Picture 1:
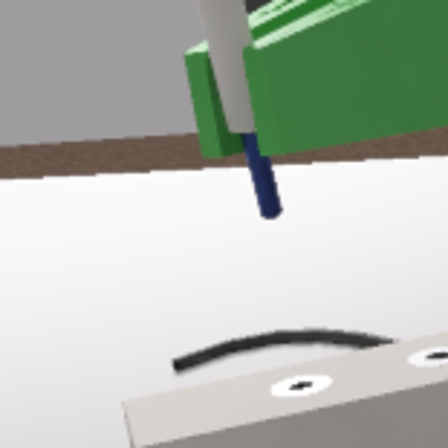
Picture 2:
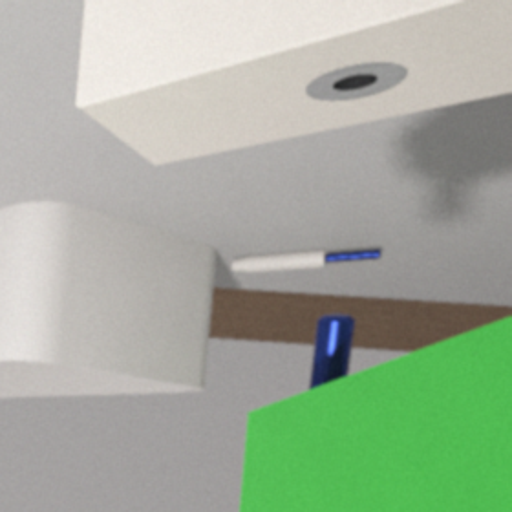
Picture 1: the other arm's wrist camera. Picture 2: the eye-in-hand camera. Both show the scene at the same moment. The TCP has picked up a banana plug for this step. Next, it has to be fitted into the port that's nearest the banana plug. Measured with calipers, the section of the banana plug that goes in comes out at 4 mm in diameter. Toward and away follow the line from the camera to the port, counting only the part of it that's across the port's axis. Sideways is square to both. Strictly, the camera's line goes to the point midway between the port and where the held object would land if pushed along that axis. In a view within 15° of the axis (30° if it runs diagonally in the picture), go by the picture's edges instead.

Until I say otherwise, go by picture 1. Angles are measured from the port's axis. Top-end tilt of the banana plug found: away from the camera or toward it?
The top end is tilted 18° toward the camera.

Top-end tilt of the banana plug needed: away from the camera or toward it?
The top end needs tilting 18° away from the camera.

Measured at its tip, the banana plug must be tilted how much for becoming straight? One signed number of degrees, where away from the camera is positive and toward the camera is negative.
-18°

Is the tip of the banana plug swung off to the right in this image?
Yes.
